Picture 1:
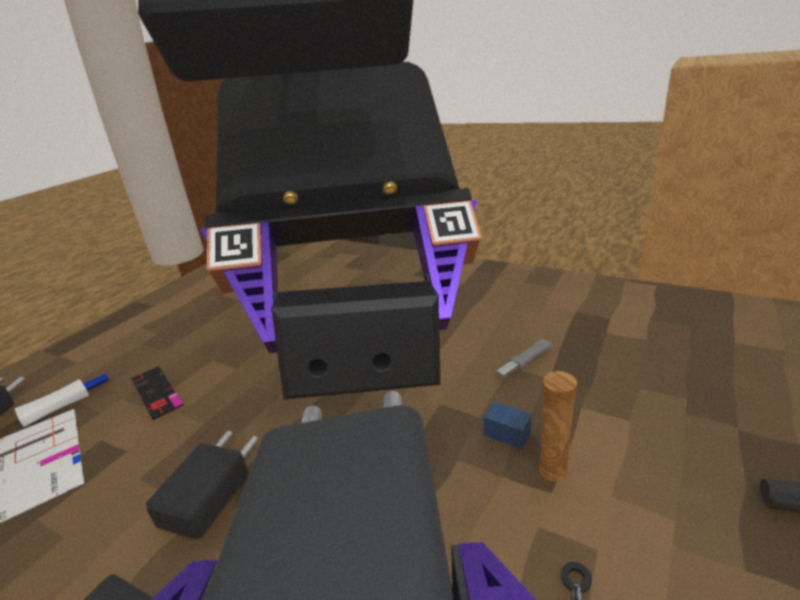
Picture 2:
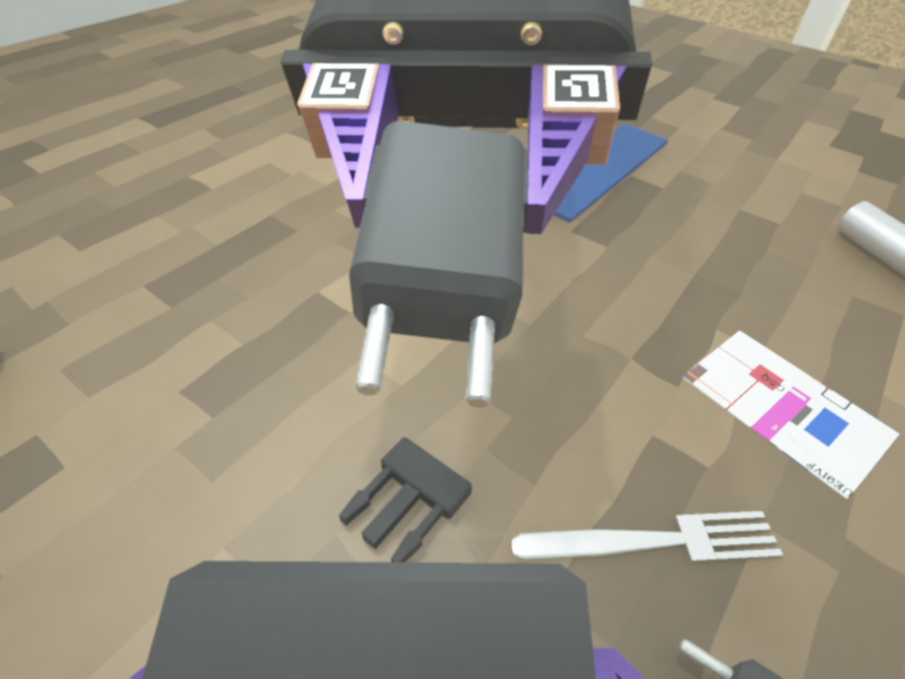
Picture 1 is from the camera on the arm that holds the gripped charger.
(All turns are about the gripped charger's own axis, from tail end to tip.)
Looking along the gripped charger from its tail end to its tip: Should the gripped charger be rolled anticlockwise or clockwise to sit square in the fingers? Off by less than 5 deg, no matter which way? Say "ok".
Clockwise
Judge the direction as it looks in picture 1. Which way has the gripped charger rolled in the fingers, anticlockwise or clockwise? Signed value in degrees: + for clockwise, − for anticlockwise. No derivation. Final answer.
-8
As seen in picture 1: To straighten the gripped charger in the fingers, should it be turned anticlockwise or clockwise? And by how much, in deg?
Clockwise, 8 deg
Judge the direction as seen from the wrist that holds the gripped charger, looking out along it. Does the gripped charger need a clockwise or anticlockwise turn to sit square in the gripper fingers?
Clockwise
